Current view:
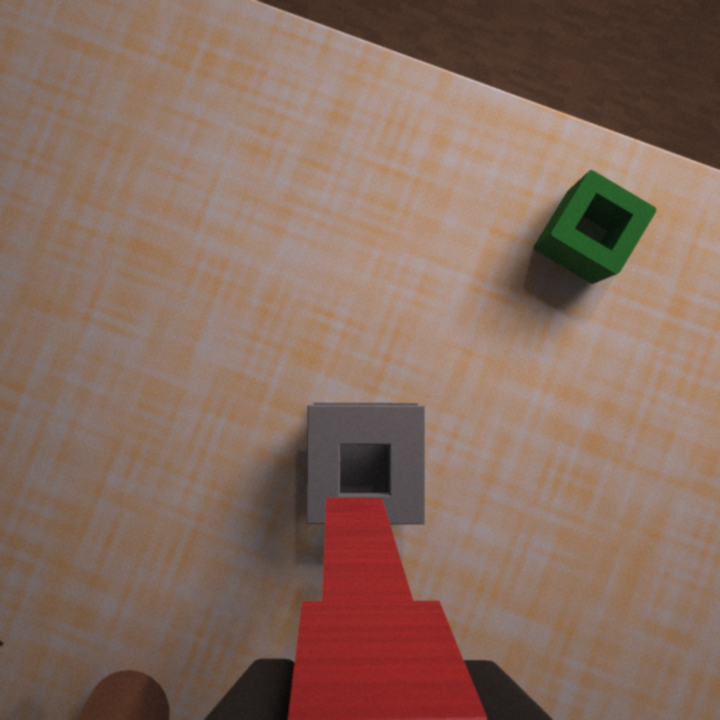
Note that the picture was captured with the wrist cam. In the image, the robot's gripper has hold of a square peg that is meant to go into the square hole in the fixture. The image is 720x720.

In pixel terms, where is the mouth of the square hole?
(364, 469)
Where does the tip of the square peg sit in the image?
(353, 525)
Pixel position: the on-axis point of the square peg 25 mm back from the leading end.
(357, 561)
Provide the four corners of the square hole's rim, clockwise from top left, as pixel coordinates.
(339, 444), (389, 445), (389, 495), (339, 494)
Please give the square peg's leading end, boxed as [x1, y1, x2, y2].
[324, 497, 381, 552]
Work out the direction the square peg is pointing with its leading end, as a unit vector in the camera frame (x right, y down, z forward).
[-0.05, -0.04, 1.00]
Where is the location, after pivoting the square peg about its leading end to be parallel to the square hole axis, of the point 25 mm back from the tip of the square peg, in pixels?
(351, 552)
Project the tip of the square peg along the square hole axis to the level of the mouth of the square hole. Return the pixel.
(354, 506)
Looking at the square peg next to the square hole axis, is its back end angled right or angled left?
Right
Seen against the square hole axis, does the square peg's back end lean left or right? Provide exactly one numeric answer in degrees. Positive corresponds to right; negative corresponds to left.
3
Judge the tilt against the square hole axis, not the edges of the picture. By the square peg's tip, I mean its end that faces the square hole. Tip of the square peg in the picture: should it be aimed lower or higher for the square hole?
lower
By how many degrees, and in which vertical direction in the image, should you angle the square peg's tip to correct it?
5° down
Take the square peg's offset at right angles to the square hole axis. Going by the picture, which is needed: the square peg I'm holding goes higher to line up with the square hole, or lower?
higher
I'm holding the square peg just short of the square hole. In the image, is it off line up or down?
down
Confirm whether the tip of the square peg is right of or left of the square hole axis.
Left
